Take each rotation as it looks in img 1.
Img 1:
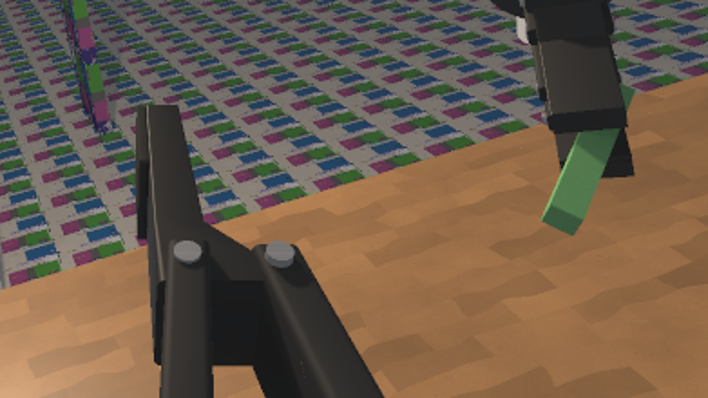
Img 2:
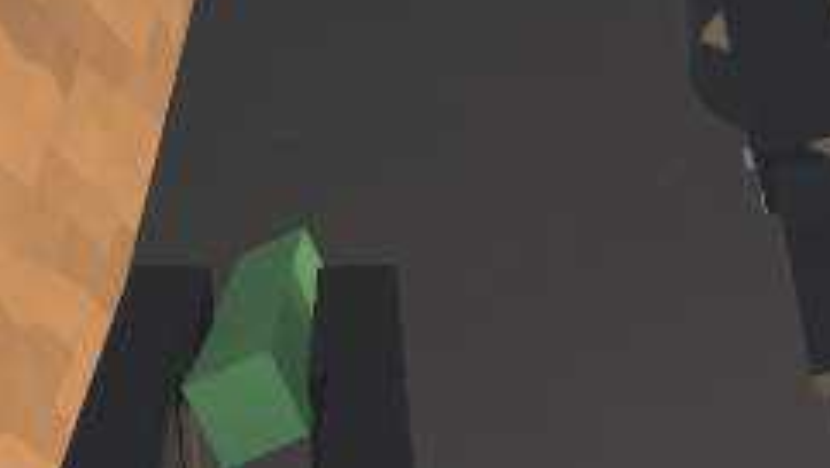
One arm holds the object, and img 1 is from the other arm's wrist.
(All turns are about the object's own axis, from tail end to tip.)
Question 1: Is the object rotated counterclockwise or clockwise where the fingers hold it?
Clockwise
